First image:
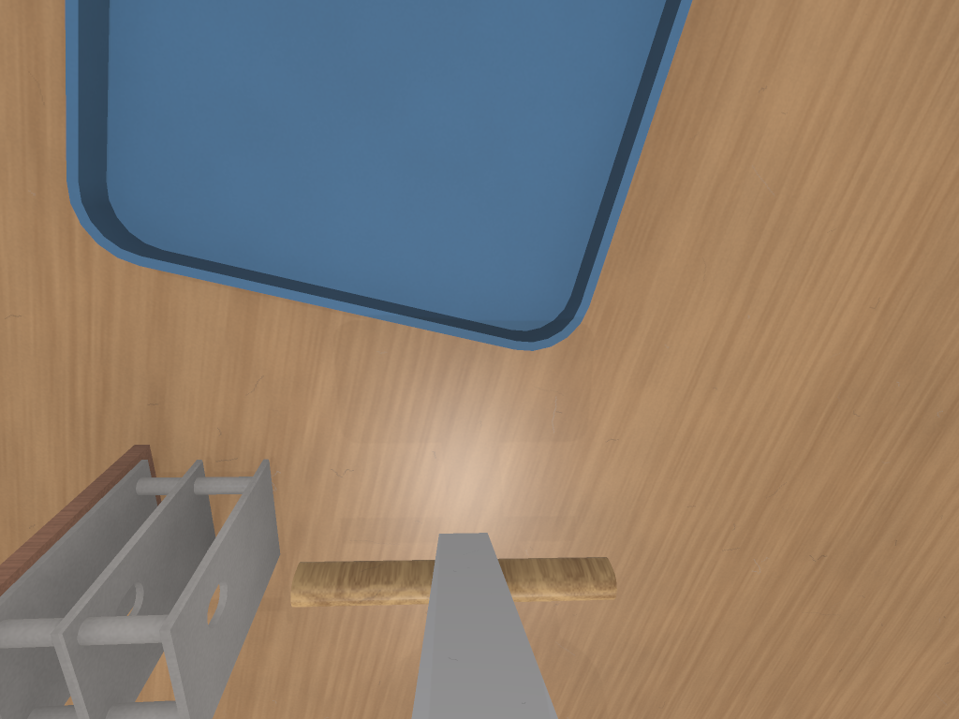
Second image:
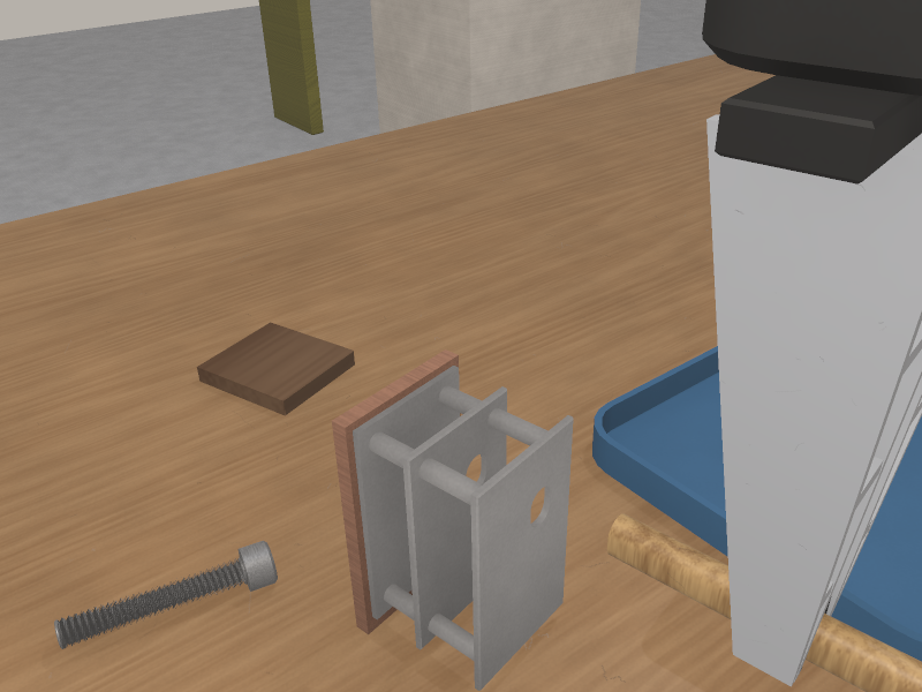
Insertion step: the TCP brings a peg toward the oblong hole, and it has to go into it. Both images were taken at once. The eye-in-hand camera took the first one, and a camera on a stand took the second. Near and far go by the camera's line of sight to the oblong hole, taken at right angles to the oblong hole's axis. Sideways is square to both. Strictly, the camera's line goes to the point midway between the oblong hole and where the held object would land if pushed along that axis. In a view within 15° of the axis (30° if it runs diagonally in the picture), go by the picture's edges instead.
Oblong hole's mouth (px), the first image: [217, 603]
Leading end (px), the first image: [297, 584]
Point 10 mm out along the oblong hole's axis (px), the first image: [262, 602]
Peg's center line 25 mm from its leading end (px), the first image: [405, 581]
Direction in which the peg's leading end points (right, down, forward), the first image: [-1.00, -0.02, -0.09]
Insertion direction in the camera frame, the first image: [-1.00, -0.01, -0.08]
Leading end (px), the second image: [616, 534]
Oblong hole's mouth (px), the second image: [540, 506]
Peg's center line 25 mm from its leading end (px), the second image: [720, 587]
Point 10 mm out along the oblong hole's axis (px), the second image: [576, 525]
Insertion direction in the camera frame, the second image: [-0.77, -0.32, 0.56]
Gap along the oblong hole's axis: 17.9 mm
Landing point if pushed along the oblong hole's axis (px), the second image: [550, 500]
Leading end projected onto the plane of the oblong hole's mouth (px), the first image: [217, 586]
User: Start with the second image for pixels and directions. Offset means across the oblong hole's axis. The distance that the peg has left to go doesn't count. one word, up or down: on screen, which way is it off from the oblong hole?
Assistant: up
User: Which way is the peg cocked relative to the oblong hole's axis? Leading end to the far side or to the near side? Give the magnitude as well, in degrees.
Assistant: 0°
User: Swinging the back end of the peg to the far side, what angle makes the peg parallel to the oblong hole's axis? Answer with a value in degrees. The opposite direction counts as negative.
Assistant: 0
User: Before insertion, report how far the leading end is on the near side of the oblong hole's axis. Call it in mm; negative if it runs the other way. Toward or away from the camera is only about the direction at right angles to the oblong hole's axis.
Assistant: -3.6
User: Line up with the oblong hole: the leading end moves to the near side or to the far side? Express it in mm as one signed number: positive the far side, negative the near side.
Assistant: -3.6
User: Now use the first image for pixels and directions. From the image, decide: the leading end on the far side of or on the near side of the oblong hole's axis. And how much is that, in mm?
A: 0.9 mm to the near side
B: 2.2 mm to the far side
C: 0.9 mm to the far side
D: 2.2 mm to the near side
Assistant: D
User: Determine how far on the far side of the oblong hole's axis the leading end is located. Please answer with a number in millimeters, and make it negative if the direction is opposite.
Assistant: -2.2
